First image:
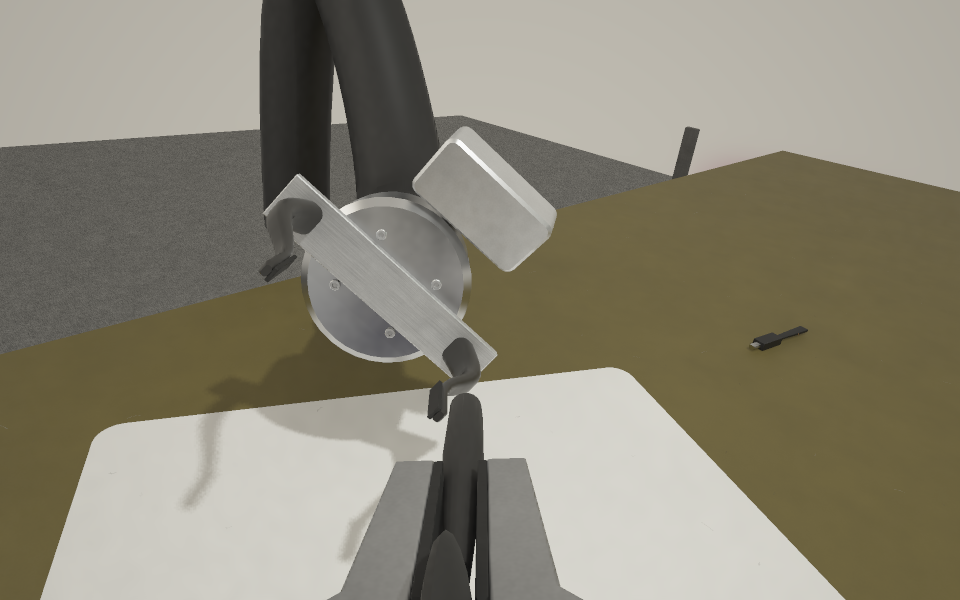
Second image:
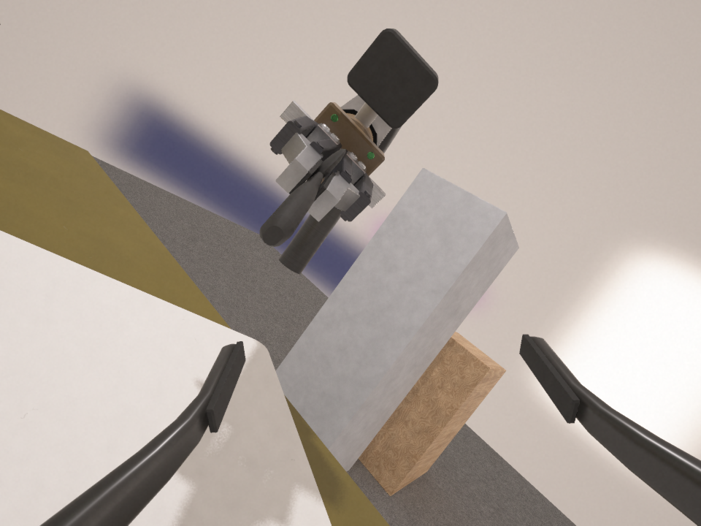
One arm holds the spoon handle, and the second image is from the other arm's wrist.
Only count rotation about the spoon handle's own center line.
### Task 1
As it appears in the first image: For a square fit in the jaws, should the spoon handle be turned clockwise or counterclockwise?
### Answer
clockwise
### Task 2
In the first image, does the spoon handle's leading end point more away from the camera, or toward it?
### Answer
away
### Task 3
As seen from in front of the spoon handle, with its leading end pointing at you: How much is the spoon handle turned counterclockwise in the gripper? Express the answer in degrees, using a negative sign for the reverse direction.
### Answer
-5
